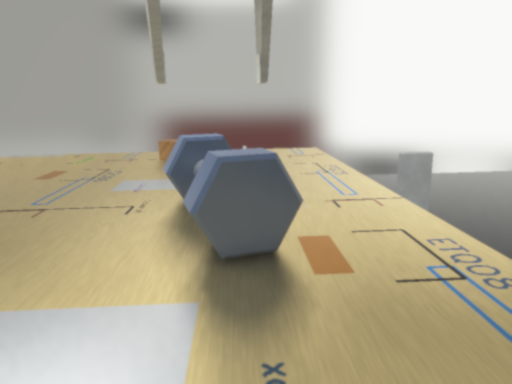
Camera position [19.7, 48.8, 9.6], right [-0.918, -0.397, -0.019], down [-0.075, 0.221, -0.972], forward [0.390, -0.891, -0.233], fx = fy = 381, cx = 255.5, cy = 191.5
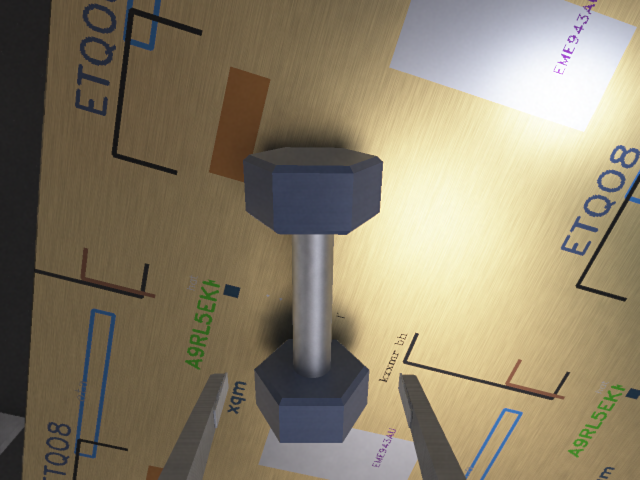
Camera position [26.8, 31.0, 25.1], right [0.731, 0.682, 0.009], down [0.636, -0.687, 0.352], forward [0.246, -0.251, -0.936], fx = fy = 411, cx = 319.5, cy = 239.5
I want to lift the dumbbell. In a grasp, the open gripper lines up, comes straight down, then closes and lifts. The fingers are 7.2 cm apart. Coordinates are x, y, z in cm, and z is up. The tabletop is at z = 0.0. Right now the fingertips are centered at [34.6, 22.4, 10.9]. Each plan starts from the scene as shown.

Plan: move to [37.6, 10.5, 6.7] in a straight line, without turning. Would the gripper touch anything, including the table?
No.

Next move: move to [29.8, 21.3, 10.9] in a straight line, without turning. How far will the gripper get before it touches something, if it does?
All the way

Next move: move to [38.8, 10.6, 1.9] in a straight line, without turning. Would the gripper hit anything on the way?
Yes
